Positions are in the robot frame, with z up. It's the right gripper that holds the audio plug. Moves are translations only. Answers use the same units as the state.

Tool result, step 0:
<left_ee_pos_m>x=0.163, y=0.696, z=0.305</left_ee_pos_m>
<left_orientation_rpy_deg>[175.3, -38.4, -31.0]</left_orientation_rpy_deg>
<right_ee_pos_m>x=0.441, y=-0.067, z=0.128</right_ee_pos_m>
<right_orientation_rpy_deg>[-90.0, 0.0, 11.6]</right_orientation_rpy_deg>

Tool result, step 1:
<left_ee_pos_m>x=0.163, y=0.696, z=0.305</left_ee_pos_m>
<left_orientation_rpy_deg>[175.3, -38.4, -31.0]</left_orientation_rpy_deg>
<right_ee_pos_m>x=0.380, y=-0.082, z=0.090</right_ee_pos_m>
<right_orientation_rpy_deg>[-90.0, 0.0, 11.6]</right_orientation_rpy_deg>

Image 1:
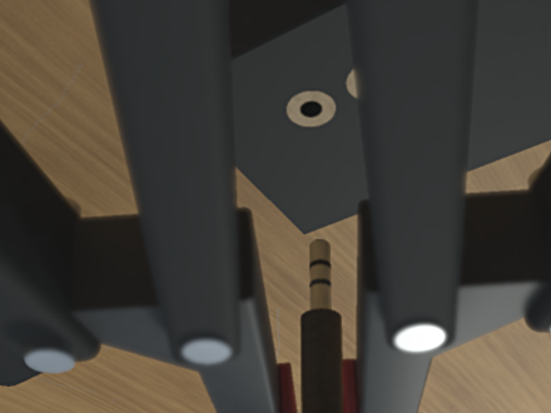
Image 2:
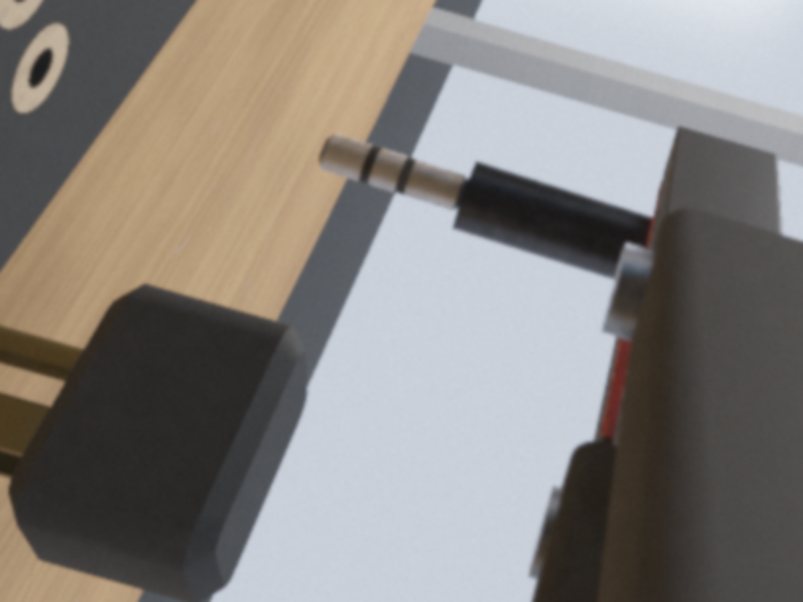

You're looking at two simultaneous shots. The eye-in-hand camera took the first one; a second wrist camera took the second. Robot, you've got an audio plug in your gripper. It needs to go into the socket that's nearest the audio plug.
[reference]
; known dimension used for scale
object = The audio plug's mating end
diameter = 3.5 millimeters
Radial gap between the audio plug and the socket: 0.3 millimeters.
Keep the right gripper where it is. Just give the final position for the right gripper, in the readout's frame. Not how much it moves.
x=0.380, y=-0.082, z=0.090
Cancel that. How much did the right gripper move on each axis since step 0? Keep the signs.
x=-0.061, y=-0.015, z=-0.038
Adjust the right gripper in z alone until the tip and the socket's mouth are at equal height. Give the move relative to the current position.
x=0.000, y=0.000, z=-0.028
